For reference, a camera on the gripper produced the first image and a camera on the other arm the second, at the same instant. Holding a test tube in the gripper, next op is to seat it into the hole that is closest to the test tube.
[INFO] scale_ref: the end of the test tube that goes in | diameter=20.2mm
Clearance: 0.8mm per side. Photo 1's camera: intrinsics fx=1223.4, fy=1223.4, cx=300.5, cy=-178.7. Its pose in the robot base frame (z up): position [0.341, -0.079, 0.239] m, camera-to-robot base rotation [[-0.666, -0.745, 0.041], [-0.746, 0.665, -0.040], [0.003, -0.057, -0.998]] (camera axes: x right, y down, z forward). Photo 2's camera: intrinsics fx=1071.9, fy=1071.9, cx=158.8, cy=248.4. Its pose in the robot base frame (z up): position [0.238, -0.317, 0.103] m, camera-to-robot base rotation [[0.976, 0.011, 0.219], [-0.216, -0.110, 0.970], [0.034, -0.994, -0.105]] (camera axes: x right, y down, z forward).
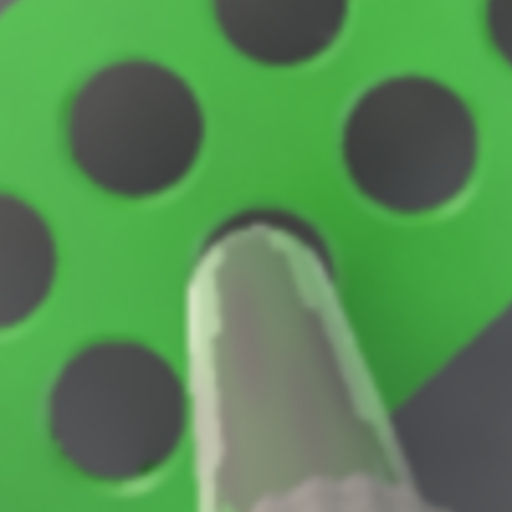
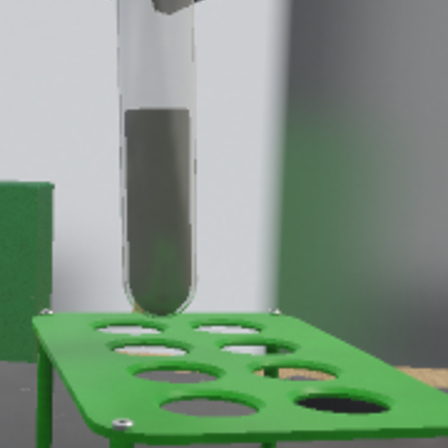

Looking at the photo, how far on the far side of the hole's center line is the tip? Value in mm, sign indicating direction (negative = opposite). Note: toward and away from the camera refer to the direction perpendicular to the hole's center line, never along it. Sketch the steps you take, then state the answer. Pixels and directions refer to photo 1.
Photo 1: tip at (254, 281), hole at (264, 279)
Photo 2: tip at (160, 317), hole at (150, 346)
Let g be the gap along the axis, d the offset away from photo 1's camera, and s the offset to the right in photo 1
s ≈ -1.5 mm
In photo 1 it looks 0.5 mm out along the axis: 0.3 g + 0.95 d + 0.01 s = 0.5
In photo 2 it looks 8.1 mm out along the axis: 0.98 g + 0.11 d - 0.16 s = 8.1
Solving: g = 8.3 mm, d = -2.1 mm
=> -2.1

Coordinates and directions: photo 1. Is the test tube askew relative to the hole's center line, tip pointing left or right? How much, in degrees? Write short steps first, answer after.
Tip at (254, 281)
50 mm back along its center line: (288, 426)
If it were straight, that would be at (238, 428)
The difference has a component of 50.2 px right
At about 9.24 px/mm, that's 50.2 / 9.24 = 5.4 mm
Its rear end leans asin(5.4 / 50) = 6° that way, so its tip points left
=> left, 6°
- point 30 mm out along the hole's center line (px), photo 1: (258, 351)
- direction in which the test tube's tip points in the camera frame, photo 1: [-0.11, 0.06, 0.99]
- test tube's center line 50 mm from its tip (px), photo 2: (157, 133)
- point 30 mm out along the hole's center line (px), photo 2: (154, 237)
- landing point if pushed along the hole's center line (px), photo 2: (159, 346)
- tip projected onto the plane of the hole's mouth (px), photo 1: (256, 264)
